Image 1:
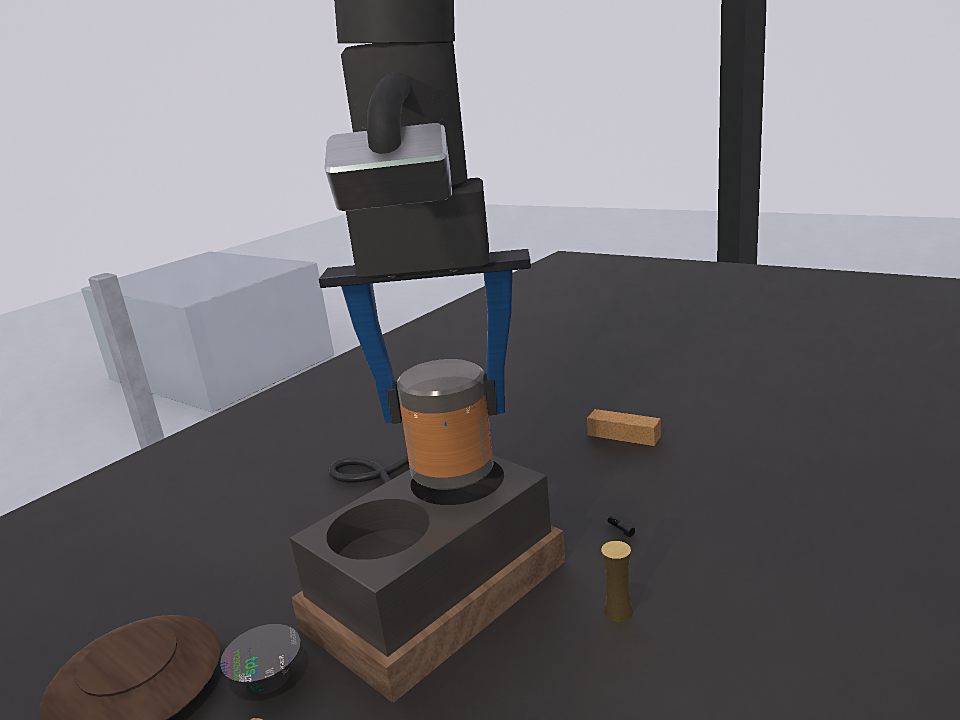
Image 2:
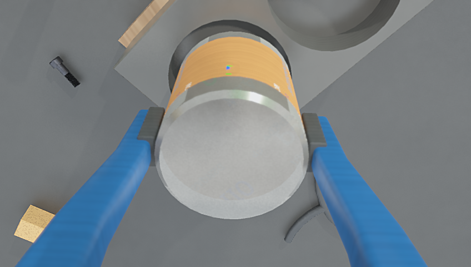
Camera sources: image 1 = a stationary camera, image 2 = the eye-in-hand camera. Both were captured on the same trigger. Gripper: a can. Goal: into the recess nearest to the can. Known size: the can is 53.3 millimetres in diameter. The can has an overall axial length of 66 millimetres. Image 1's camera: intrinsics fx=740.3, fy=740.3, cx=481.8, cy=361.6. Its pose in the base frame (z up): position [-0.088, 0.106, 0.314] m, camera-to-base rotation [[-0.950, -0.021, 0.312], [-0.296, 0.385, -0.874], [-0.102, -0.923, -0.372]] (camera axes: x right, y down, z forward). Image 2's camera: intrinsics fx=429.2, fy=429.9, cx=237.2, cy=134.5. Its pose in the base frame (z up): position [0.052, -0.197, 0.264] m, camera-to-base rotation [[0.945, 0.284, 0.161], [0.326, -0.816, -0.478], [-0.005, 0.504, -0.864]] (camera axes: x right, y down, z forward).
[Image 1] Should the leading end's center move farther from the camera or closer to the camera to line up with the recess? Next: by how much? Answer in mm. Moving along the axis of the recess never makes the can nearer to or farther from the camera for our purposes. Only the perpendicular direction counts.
farther, 1.3 mm
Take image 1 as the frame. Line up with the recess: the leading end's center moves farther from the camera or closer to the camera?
farther
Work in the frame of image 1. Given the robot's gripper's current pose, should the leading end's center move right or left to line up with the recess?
right
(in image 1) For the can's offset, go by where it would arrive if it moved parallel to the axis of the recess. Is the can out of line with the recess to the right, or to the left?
left
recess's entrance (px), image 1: (457, 478)
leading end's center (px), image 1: (452, 469)
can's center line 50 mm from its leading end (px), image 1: (443, 398)
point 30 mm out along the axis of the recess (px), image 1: (451, 437)
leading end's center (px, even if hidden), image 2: (234, 85)
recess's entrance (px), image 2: (230, 81)
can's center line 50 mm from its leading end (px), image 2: (232, 139)
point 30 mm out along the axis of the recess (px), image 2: (228, 108)
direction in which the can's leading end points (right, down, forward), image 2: [0.01, -0.50, 0.86]
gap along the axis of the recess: 8.4 mm
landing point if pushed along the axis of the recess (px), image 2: (234, 78)
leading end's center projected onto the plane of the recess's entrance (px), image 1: (453, 480)
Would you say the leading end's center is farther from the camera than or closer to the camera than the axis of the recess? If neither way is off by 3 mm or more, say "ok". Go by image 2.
ok
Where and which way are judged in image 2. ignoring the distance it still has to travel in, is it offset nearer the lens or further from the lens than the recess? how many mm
nearer the lens, 1.5 mm
